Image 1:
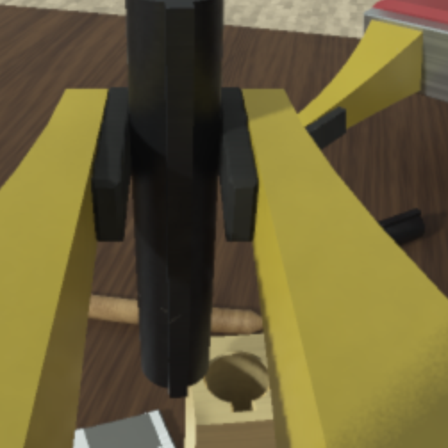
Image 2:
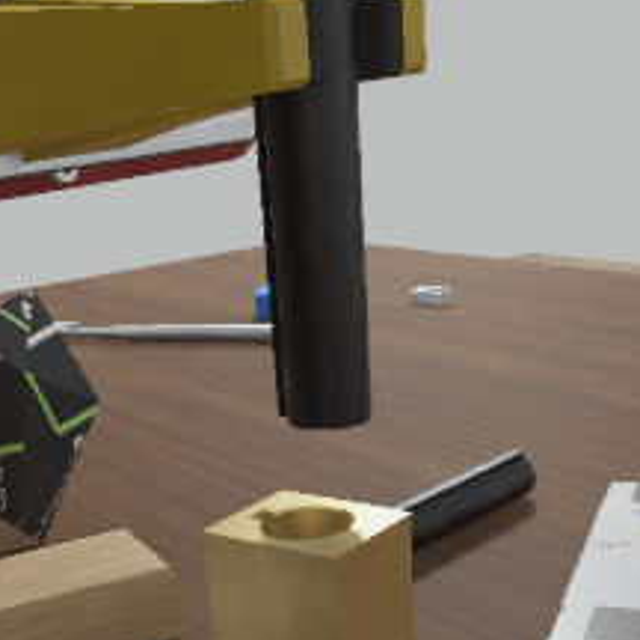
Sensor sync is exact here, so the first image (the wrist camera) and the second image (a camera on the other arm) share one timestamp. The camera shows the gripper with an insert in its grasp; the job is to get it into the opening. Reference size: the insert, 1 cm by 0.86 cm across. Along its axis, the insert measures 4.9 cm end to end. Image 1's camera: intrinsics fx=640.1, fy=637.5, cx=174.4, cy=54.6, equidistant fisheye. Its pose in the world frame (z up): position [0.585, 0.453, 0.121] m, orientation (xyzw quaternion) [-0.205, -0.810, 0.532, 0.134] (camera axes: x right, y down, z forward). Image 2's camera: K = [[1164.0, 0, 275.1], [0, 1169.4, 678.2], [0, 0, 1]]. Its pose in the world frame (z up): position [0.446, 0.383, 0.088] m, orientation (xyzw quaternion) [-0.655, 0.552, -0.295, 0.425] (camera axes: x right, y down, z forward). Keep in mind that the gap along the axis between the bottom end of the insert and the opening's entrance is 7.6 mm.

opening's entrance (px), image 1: (238, 376)
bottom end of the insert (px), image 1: (175, 363)
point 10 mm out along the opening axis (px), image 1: (242, 330)
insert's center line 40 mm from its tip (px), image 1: (174, 80)
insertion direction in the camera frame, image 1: [0.00, 0.92, 0.40]
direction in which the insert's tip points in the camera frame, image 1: [0.00, 0.92, 0.40]
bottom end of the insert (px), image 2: (329, 418)
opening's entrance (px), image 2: (306, 521)
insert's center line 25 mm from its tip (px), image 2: (313, 148)
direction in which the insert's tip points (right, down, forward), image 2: [0.08, 0.88, 0.47]
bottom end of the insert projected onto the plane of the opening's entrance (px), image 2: (334, 490)
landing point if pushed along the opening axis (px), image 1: (175, 396)

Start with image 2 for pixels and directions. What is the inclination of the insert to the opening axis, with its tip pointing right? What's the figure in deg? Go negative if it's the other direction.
0

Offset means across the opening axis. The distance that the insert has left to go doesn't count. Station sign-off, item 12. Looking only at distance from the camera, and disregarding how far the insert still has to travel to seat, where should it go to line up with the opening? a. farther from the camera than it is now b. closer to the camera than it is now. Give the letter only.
b

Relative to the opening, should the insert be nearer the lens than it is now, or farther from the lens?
Nearer
